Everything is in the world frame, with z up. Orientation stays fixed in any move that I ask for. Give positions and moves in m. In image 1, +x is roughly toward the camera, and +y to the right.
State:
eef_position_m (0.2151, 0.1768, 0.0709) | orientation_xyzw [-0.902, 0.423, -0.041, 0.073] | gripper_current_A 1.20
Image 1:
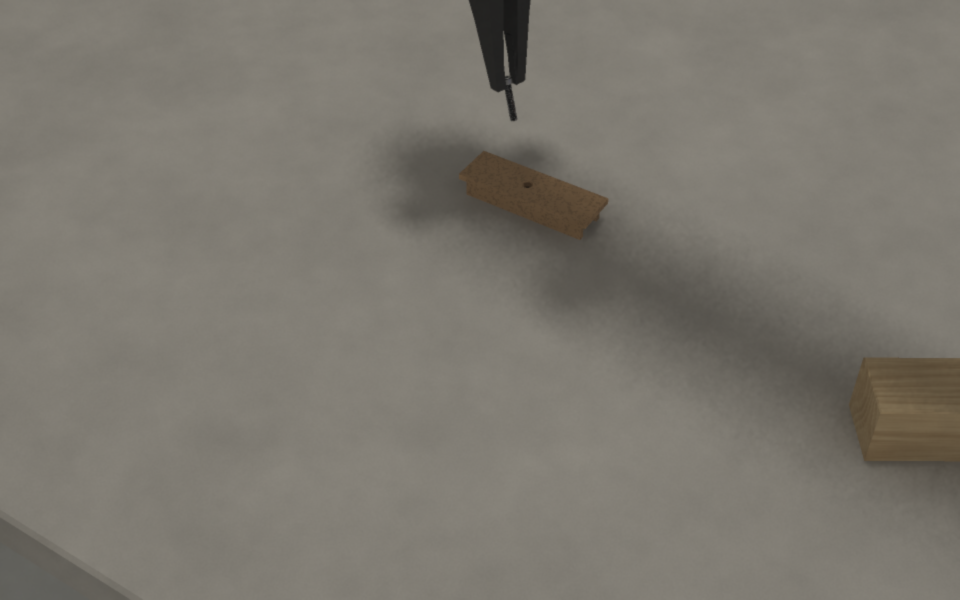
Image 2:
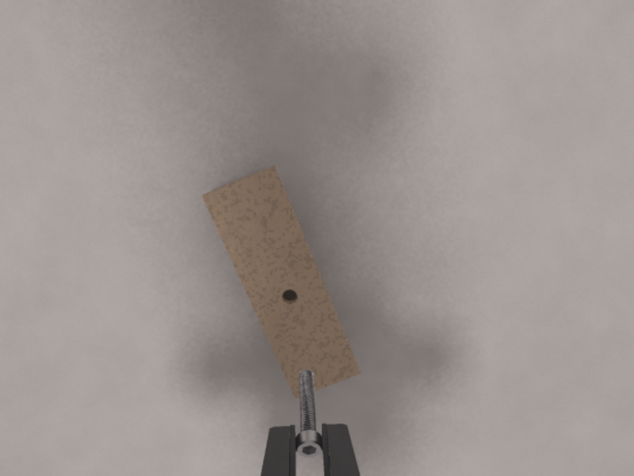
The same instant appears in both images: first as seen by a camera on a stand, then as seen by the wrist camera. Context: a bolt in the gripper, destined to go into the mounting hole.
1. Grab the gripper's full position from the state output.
(0.2151, 0.1768, 0.0709)
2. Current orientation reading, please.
[-0.902, 0.423, -0.041, 0.073]
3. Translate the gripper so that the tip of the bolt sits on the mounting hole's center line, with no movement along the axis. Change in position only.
(0.0027, 0.0077, 0.0000)
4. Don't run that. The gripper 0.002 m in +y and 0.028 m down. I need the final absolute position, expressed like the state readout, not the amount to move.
(0.2151, 0.1788, 0.0429)
